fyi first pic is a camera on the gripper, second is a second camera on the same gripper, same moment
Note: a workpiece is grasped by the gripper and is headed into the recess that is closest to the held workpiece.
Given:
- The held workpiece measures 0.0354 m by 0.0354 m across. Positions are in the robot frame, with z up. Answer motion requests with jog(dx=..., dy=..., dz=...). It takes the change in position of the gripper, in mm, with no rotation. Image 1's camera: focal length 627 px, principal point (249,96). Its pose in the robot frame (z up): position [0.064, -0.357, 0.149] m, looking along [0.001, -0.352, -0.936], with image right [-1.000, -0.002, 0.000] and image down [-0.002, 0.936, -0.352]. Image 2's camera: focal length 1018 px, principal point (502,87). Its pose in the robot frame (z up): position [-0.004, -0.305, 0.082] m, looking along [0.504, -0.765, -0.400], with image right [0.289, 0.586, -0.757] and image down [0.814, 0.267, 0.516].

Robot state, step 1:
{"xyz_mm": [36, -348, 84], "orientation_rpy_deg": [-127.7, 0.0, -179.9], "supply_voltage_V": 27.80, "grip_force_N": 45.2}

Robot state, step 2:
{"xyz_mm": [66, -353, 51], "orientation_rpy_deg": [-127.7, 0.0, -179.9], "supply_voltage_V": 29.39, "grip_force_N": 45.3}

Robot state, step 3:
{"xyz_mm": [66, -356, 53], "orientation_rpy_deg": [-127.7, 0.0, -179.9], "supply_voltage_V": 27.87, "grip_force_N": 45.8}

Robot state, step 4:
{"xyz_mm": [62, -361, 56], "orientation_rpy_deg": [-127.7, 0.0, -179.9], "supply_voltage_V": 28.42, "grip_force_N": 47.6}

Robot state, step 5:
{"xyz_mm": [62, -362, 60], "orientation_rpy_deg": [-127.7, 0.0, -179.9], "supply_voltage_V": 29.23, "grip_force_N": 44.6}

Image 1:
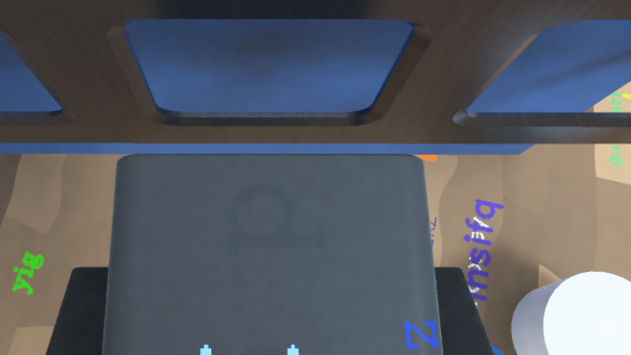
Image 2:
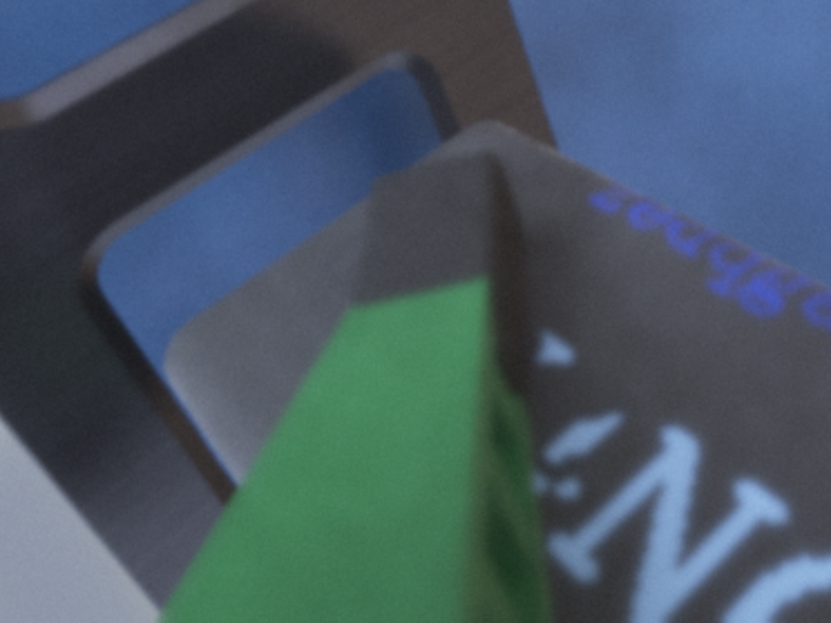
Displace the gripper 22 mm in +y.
jog(dx=0, dy=22, dz=0)

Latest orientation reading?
[-127.7, 0.0, -179.9]
